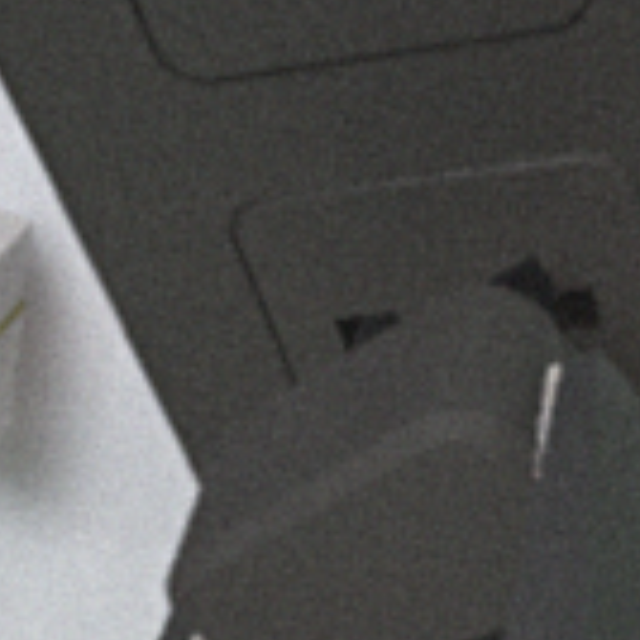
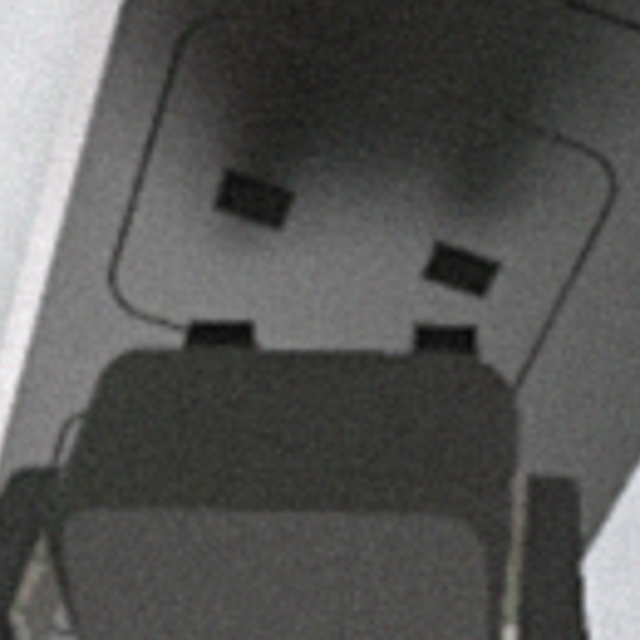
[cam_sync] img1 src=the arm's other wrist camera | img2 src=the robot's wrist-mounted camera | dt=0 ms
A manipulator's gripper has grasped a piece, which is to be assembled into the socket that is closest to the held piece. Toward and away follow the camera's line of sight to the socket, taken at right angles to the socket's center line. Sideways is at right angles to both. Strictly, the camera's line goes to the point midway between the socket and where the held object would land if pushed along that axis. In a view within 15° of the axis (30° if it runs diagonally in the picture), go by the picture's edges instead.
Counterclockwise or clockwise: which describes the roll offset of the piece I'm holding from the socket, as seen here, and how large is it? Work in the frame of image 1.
Counterclockwise, 23°.
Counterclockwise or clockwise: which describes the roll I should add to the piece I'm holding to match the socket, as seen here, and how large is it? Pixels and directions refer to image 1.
Clockwise, 23°.
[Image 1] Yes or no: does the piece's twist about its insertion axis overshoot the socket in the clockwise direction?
No
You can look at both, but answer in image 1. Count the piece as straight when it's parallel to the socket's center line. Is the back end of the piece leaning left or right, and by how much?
Right, 4°
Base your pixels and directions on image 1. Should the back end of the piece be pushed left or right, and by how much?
Left, 4°
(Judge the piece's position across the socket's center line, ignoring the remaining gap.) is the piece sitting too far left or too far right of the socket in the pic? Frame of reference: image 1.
too far left
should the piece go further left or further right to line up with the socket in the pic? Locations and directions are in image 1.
further right
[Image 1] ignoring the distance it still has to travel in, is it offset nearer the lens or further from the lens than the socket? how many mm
nearer the lens, 5 mm
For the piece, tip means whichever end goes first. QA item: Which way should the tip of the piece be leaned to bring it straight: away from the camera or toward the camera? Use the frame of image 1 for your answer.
The tip should be leaned 2° toward the camera.
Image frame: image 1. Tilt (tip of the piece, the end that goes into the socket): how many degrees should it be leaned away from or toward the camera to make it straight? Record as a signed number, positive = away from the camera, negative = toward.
-2°
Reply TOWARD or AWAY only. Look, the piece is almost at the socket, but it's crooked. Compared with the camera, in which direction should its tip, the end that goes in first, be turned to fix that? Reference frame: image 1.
TOWARD
